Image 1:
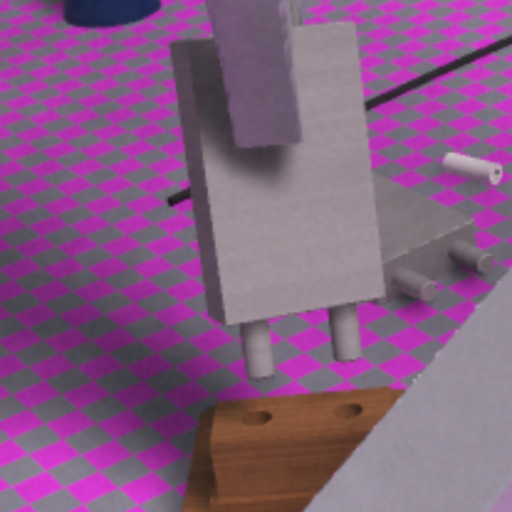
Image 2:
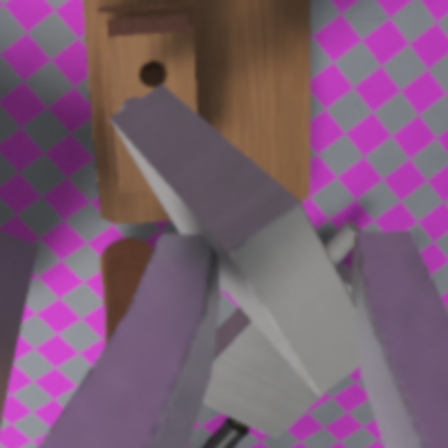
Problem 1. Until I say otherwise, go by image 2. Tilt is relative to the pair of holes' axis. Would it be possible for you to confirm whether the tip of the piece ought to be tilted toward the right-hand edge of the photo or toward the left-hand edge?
It ought to be tilted toward the right-hand edge.
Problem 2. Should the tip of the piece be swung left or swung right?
It should be swung right.
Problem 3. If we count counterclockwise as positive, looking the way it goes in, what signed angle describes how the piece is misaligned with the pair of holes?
25°
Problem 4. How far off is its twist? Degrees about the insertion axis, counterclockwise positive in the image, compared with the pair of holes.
+25
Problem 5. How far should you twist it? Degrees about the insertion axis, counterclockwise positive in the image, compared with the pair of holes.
-25
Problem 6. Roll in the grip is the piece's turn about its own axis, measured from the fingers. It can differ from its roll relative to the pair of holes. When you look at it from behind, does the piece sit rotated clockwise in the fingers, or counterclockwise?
counterclockwise
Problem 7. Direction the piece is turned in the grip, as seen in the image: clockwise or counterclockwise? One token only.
counterclockwise
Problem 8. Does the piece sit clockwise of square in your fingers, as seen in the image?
No
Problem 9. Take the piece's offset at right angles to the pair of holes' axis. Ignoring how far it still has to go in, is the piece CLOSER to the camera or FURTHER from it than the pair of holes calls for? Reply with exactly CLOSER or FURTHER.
FURTHER
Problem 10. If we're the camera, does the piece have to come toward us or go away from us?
toward us
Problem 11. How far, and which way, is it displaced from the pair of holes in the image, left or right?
1.9 mm left
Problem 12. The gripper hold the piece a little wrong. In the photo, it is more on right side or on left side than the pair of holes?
Left side
